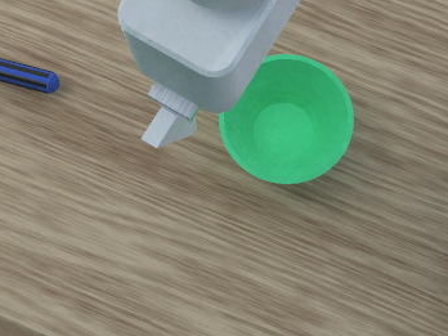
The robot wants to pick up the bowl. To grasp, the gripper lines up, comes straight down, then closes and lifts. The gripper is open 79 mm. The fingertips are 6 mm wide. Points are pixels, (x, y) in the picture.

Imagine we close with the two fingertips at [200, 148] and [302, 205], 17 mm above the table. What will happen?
It slips out as the fingers close.
